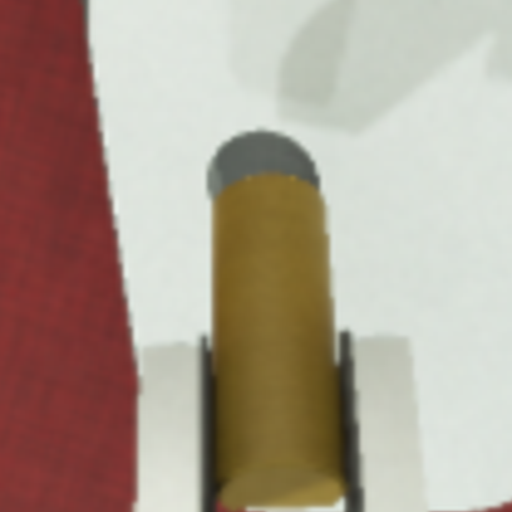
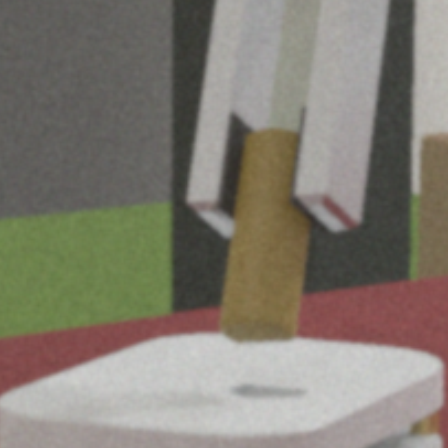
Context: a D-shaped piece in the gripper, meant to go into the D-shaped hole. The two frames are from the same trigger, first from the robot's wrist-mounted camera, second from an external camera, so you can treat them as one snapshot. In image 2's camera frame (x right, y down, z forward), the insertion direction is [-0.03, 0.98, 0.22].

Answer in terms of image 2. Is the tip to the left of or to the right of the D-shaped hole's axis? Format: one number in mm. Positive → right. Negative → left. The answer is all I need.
-1.7
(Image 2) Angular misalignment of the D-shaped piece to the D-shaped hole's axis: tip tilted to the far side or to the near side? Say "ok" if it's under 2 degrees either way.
Near side
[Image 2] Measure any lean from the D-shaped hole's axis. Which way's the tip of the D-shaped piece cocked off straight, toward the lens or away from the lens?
Toward
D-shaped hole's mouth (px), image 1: [262, 183]
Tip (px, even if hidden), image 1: [268, 207]
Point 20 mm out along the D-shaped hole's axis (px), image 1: [237, 257]
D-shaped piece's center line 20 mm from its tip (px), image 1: [276, 375]
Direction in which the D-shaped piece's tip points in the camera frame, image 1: [-0.01, -0.84, 0.54]
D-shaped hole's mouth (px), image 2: [267, 390]
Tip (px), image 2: [256, 335]
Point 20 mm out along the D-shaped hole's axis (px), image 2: [268, 261]
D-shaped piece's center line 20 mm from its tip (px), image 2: [273, 215]
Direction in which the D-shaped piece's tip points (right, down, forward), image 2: [-0.09, 0.95, -0.31]
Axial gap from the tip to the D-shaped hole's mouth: 8.5 mm
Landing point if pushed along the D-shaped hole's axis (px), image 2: [256, 390]
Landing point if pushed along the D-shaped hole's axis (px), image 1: [277, 178]
